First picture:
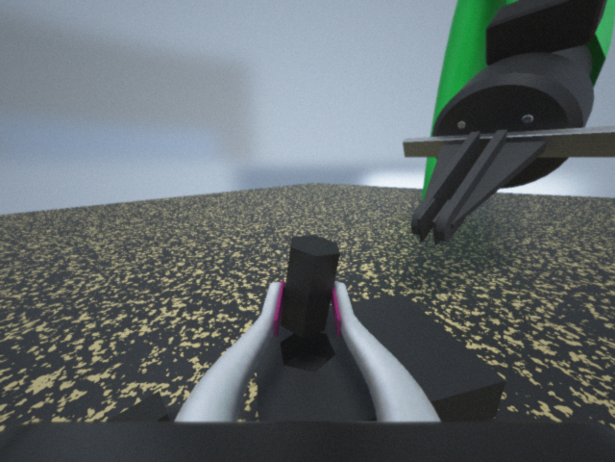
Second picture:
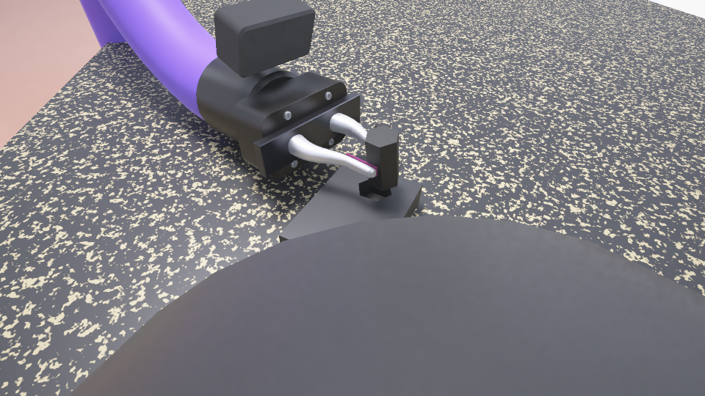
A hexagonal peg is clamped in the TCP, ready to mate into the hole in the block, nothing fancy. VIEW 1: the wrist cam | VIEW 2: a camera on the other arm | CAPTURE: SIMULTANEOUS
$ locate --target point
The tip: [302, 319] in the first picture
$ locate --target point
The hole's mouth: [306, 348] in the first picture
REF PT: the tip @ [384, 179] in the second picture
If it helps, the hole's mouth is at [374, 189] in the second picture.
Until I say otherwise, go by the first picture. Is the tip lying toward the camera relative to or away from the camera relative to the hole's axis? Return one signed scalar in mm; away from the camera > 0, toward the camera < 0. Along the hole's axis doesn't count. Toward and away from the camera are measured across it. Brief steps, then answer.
The first picture: tip at [302, 319], hole at [306, 348]
The second picture: tip at [384, 179], hole at [374, 189]
Let g be the gap along the axis, d the offset away from the first picture's camera, and s the offset to the right in the first picture
s ≈ -1.3 mm
In the first picture it looks 9.9 mm out along the axis: 0.73 g + 0.68 d + 0.01 s = 9.9
In the second picture it looks 6.0 mm out along the axis: 0.77 g - 0.35 d - 0.54 s = 6.0
Solving: g = 9.1 mm, d = 4.8 mm
=> 4.8
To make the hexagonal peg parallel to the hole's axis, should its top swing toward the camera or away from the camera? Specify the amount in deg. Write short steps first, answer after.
Tip at [302, 319]
30 mm back along its center line: [314, 247]
If it were straight, that would be at [301, 245]
The difference has a component of 1.5 px toward the camera
At about 0.99 px/mm, that's 1.5 / 0.99 = 1.5 mm
Its top leans asin(1.5 / 30) = 3° that way, so its tip points away from the camera
=> Away, 3°
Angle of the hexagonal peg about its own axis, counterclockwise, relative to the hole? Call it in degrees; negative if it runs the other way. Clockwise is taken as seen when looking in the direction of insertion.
-14
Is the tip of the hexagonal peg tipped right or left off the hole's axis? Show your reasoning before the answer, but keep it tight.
Tip at [302, 319]
30 mm back along its center line: [314, 247]
If it were straight, that would be at [301, 245]
The difference has a component of 12.9 px right
At about 2.89 px/mm, that's 12.9 / 2.89 = 4.5 mm
Its top leans asin(4.5 / 30) = 9° that way, so its tip points left
=> Left
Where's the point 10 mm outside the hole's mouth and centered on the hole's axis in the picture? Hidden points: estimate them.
[306, 325]
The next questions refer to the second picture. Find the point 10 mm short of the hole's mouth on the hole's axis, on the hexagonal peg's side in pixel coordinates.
[376, 175]
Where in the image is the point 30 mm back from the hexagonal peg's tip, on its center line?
[381, 137]
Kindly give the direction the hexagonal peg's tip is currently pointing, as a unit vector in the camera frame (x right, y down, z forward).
[0.10, 0.68, 0.72]
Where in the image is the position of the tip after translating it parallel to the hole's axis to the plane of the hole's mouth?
[382, 191]
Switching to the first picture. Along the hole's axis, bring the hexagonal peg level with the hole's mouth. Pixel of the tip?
[303, 339]
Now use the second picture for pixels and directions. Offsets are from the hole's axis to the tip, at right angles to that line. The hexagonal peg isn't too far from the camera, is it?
No, it isn't.
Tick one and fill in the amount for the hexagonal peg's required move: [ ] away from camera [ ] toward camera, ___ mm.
Away from camera, 1.4 mm
